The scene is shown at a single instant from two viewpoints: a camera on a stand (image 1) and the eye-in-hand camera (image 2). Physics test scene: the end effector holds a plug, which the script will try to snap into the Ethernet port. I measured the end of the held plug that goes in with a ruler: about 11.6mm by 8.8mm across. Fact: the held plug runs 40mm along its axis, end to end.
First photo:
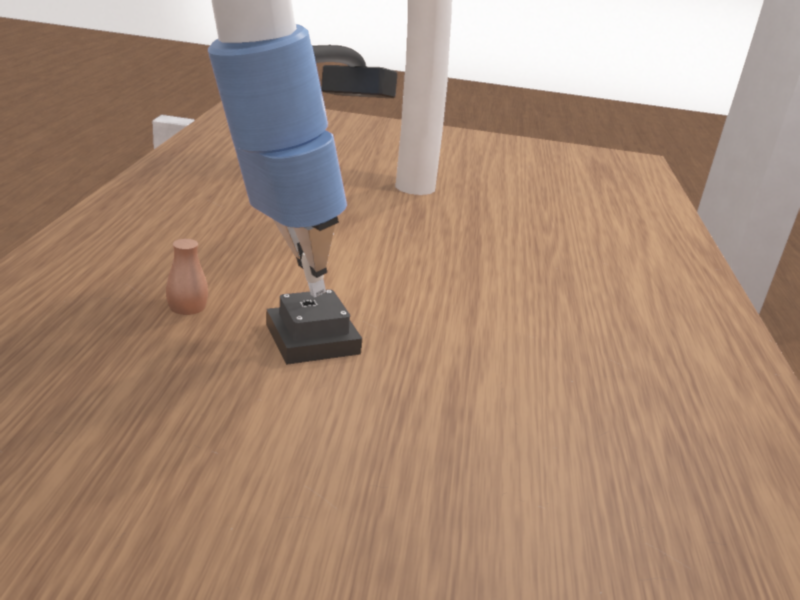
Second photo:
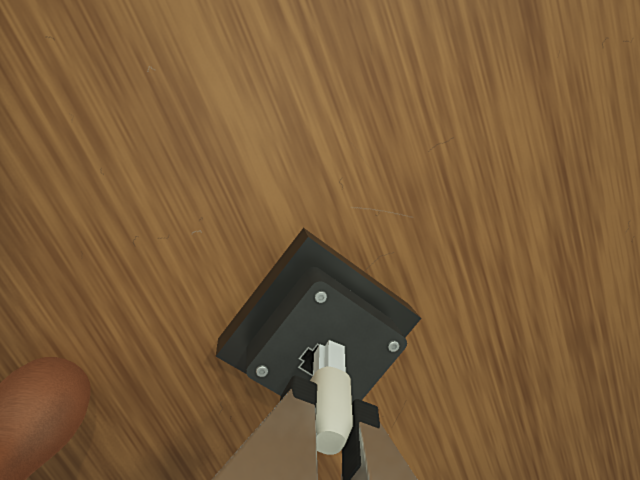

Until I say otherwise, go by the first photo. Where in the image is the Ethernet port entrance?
(308, 303)
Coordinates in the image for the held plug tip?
(318, 293)
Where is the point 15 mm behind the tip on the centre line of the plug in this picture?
(315, 278)
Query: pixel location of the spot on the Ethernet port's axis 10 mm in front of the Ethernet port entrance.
(309, 293)
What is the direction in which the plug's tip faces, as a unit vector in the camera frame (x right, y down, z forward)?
[0.14, 0.84, 0.53]
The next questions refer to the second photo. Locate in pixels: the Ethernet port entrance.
(315, 360)
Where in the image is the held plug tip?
(329, 353)
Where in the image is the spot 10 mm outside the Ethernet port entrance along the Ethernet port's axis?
(319, 373)
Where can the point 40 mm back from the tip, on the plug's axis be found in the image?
(329, 442)
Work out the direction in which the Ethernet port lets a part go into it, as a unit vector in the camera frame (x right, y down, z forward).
[-0.16, -0.26, 0.95]
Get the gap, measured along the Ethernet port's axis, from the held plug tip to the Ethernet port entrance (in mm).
8.4 mm
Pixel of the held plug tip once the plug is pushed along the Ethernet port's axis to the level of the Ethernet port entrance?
(326, 342)
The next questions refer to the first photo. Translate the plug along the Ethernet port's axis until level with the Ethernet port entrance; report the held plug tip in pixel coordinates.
(318, 302)
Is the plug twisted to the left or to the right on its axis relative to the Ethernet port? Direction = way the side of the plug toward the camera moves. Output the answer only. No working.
right
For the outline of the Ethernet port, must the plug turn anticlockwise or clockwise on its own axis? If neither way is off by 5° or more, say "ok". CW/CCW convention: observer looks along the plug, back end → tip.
clockwise
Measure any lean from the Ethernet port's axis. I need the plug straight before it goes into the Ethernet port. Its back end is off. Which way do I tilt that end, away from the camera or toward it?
Away from the camera.
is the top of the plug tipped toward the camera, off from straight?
yes
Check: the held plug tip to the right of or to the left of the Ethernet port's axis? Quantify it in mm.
right, 7.7 mm
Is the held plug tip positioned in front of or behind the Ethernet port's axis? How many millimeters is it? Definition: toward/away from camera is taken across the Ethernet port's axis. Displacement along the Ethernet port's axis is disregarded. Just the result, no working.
behind, 3.8 mm
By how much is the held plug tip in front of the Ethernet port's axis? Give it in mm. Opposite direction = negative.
-3.8
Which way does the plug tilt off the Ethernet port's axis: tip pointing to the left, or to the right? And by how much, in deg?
right, 14.4°
